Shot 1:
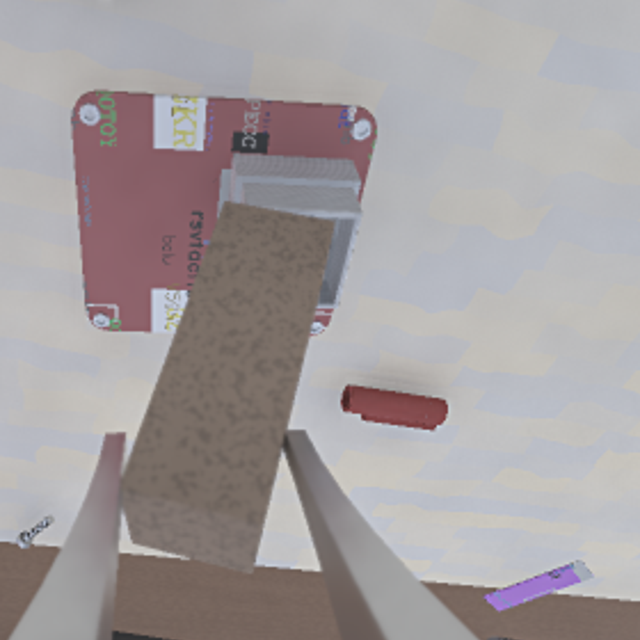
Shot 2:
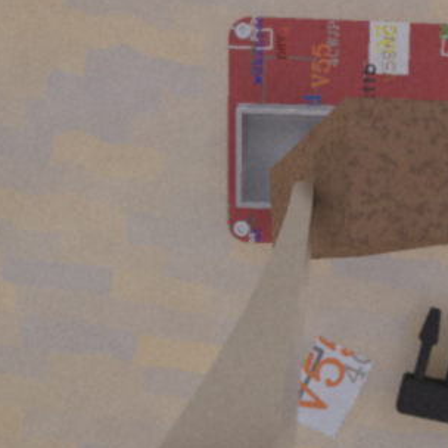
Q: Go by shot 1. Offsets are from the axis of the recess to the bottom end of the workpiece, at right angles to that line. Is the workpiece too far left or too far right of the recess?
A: left
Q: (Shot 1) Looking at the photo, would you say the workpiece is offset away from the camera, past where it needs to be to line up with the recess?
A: No
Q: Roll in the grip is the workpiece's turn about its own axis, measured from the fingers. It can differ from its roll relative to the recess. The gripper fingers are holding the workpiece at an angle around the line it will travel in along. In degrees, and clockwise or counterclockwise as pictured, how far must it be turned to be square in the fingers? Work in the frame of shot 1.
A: 2 degrees, clockwise
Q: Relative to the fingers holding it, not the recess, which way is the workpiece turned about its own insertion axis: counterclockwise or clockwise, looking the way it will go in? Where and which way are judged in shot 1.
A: Counterclockwise
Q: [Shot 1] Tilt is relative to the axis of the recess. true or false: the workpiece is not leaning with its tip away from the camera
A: true
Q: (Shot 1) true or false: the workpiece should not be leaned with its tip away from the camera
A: false
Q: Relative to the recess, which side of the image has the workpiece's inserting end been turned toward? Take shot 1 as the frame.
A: Right
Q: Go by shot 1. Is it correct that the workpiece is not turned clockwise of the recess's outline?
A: Yes
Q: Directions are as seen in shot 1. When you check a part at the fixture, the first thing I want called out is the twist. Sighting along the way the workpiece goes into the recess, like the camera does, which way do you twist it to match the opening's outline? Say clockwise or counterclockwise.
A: clockwise
